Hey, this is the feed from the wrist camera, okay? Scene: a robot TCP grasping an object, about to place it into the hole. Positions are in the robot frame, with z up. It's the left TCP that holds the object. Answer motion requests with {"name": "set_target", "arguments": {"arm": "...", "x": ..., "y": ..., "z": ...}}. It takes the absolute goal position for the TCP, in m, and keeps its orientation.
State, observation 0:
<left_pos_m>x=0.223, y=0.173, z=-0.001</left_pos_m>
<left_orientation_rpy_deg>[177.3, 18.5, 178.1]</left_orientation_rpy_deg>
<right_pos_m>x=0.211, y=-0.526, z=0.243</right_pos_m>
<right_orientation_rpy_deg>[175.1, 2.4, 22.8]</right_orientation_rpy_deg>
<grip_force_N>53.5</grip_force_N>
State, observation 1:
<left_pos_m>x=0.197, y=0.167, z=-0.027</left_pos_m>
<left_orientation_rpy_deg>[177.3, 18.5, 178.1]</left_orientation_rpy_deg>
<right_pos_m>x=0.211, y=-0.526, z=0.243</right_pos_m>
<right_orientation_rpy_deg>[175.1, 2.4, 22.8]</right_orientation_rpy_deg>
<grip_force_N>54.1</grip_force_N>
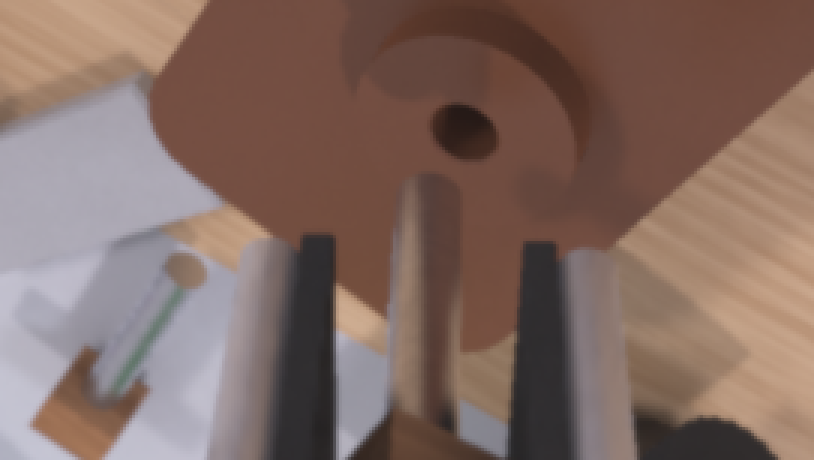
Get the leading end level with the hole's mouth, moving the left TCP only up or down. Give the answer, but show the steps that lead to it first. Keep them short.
Now at x=0.197, y=0.167, z=-0.027
Move by x=0.000, y=0.000, z=-0.009
x: 0.197 + 0.000 = 0.197
y: 0.167 + 0.000 = 0.167
z: -0.027 - 0.009 = -0.036
Answer: {"name": "set_target", "arguments": {"arm": "left", "x": 0.197, "y": 0.167, "z": -0.036}}
